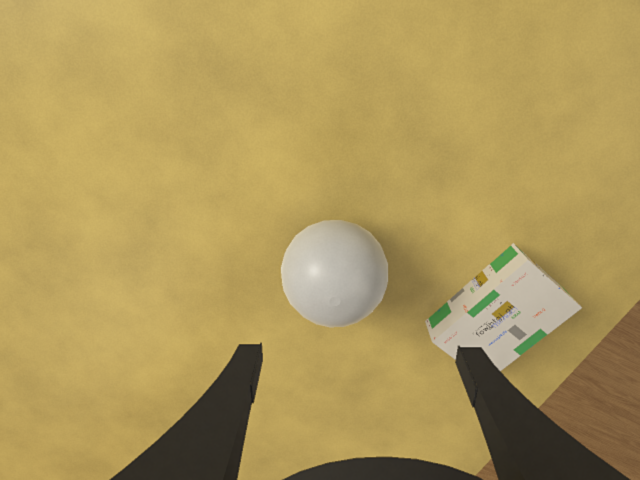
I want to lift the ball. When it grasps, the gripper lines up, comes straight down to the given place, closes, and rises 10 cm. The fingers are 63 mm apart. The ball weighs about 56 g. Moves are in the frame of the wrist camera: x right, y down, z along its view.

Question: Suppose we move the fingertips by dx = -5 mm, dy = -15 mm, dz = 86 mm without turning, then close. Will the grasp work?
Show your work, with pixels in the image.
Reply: Open fingertips: (274, 282) and (396, 283)
Their height above the table: 35 mm
Way in: clear.
The fingers overlap it by 21 mm from their tips.
Width at the pads: 53 mm
Once gripped, the pads press on it about 10° from head-on.
Weight: about 56 g
Center of mass: (334, 272), 3 mm horizontally from the middle of where it's gripped
The pads can hold that.
Answer: Yes
